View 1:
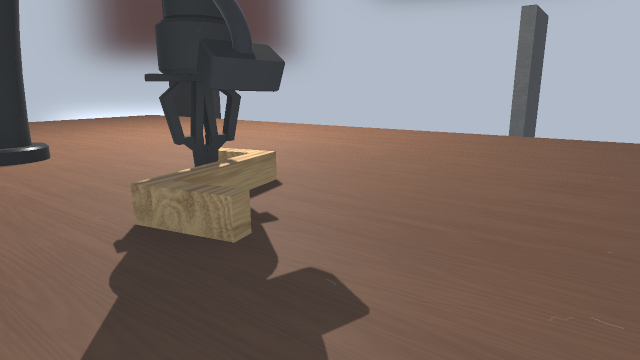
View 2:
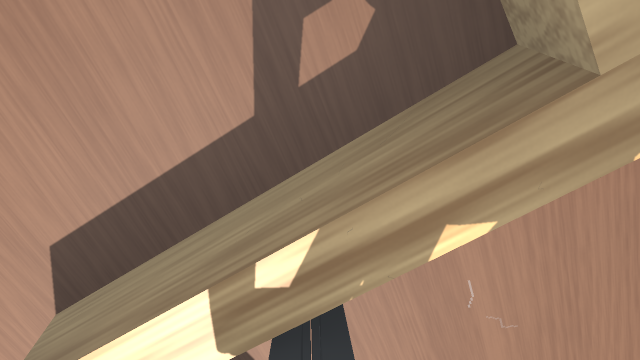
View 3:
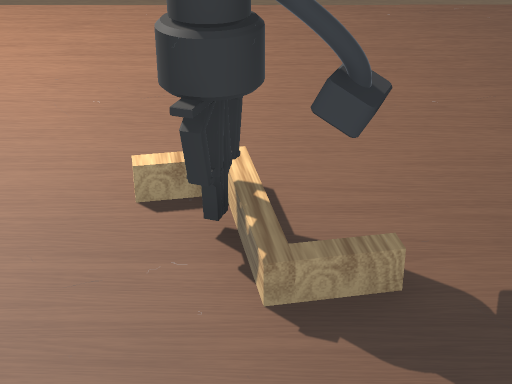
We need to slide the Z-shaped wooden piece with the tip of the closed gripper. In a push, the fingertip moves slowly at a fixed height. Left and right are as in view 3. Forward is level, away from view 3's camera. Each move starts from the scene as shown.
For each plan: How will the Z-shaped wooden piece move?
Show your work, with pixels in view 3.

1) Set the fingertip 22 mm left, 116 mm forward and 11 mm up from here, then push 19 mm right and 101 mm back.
Center of mass: [253, 216]
Path: [195, 134] to [212, 190]
Looking along the push, its line passes 24 mm right of the center of mass.
Pushing on the right turns it counterclockwise.
Answer: It slides, and turns counterclockwise by about 10° (seen from above).

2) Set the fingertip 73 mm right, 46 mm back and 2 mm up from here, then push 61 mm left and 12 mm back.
Center of mass: [253, 216]
Path: [326, 244] to [232, 254]
Looking along the push, its line passes 45 mm left of the center of mass.
Pushing on the left turns it clockwise.
Answer: It slides, and turns clockwise by about 20° (seen from above).

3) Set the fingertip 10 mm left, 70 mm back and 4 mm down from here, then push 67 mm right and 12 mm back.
Center of mass: [253, 216]
Path: [194, 273] to [303, 283]
Looking along the push, its line passes 67 mm right of the center of mass.
Pushing on the right turns it counterclockwise.
Answer: It slides, and turns counterclockwise by about 15° (seen from above).

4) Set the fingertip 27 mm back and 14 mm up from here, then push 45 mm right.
Center of mass: [253, 216]
Path: [212, 216] to [280, 215]
Looking along the push, its line passes 19 mm right of the center of mass.
Pushing on the right turns it counterclockwise.
Answer: It slides, and turns counterclockwise by about 15° (seen from above).

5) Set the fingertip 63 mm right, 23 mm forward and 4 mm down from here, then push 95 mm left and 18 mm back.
Center of mass: [253, 216]
Path: [303, 203] to [169, 215]
Looking along the push, its line passes 24 mm right of the center of mass.
Pushing on the right turns it counterclockwise.
Answer: It slides, and turns counterclockwise by about 35° (seen from above).
